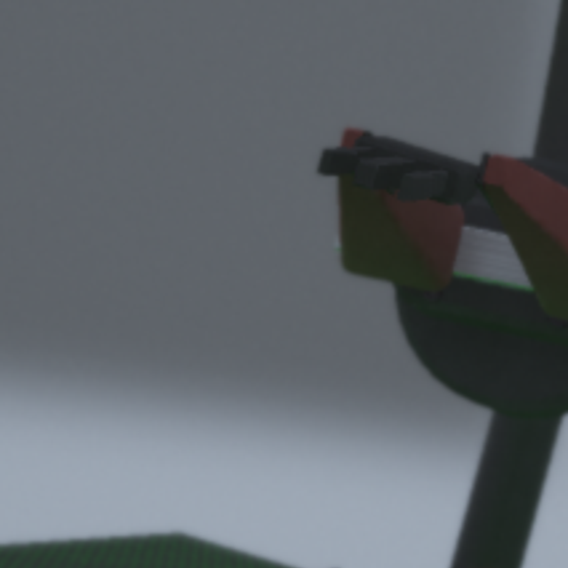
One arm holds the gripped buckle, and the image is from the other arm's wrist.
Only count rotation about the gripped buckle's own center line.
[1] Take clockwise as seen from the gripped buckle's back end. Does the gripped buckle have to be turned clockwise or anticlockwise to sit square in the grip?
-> Clockwise

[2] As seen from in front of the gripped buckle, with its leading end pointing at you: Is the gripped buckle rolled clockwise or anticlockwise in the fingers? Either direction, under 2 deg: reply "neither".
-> Clockwise

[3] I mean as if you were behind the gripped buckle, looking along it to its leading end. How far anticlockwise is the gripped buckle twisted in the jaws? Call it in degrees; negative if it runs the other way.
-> 7

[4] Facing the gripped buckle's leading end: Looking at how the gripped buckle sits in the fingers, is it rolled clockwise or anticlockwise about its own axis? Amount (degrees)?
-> 7 deg clockwise
